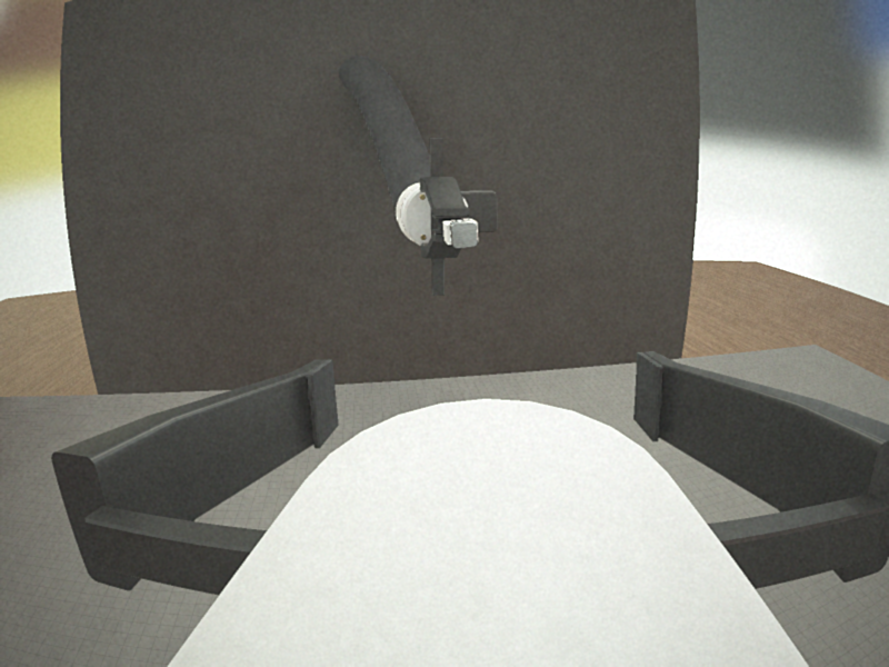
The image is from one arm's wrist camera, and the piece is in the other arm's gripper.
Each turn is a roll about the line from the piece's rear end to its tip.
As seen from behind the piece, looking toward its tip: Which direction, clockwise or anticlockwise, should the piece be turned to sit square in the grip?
Anticlockwise
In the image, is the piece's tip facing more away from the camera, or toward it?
Toward
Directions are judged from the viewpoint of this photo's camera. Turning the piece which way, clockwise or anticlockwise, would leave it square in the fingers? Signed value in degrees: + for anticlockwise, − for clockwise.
-4
